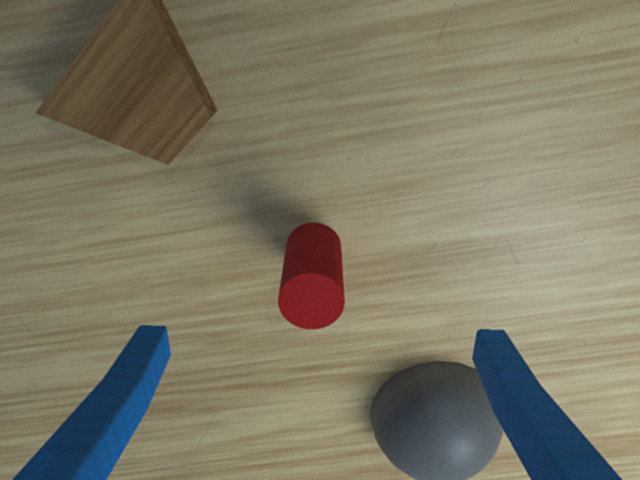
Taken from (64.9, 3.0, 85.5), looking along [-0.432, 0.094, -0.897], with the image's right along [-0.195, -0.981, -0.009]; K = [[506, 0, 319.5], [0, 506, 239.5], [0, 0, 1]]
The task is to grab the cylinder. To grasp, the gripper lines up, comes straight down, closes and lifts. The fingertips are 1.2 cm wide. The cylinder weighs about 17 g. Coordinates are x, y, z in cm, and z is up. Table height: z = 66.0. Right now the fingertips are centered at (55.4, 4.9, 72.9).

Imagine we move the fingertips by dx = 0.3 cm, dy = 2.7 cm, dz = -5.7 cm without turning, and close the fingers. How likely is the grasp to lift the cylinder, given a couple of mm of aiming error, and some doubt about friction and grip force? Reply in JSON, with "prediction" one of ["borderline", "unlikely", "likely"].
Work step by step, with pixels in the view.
Open fingertips: (142, 260) and (369, 262)
Their height above the table: 1.2 cm
Way in: clear.
The fingers overlap it by 3.1 cm from their tips.
Width at the pads: 2.3 cm
Once gripped, the pads press on it head-on.
Weight: about 17 g
Center of mass: (312, 272), 0.1 cm horizontally from the middle of where it's gripped
The pads can hold that.
Answer: {"prediction": "likely"}
